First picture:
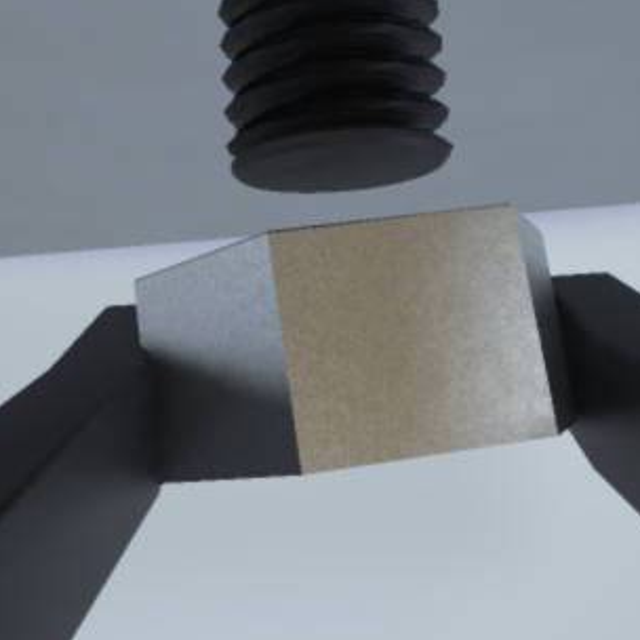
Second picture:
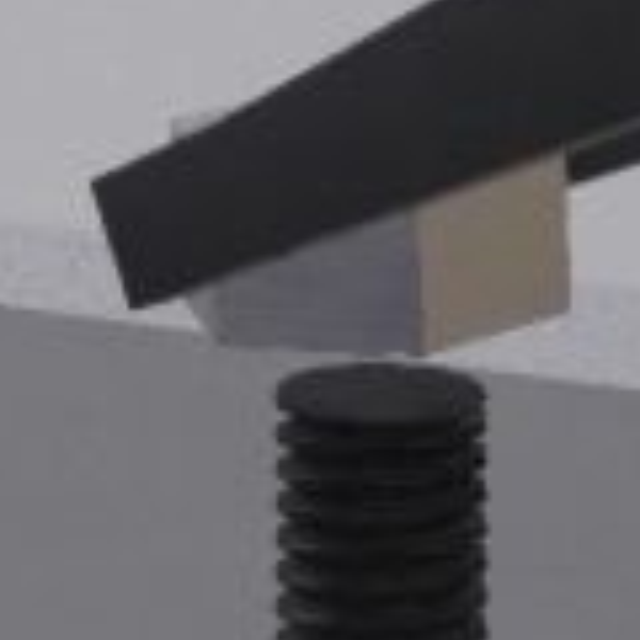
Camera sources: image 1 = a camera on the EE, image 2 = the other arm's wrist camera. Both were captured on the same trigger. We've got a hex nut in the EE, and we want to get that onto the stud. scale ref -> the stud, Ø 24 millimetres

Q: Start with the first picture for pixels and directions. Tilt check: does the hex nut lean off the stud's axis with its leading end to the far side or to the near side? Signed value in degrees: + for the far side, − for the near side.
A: 0

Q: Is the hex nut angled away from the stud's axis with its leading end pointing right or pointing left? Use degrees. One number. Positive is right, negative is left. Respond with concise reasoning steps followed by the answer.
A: Leading end at [343, 254]
20 mm back along its center line: [374, 447]
If it were straight, that would be at [359, 448]
The difference has a component of 15.6 px right
At about 9.9 px/mm, that's 15.6 / 9.9 = 1.6 mm
Its tail end leans asin(1.6 / 20) = 5° that way, so its leading end points left
Answer: -5
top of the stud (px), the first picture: [340, 170]
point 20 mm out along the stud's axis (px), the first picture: [355, 362]
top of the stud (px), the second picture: [380, 384]
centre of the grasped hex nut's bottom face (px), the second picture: [369, 304]
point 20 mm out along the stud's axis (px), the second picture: [379, 203]
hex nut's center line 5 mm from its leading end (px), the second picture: [367, 259]
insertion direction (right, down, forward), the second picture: [0.01, 1.00, 0.07]
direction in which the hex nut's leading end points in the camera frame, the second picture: [0.06, 0.99, 0.13]
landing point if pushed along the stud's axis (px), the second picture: [369, 382]
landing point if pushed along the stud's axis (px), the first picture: [337, 174]
